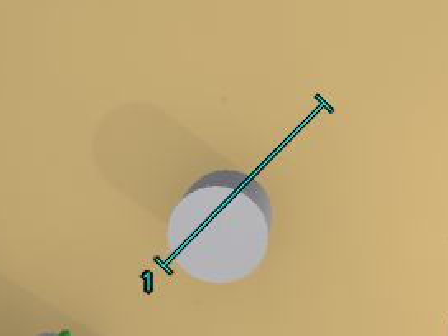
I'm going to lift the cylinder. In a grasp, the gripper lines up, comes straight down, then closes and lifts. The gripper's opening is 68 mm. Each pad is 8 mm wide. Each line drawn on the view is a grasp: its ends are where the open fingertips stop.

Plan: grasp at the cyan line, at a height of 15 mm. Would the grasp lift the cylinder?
Yes.
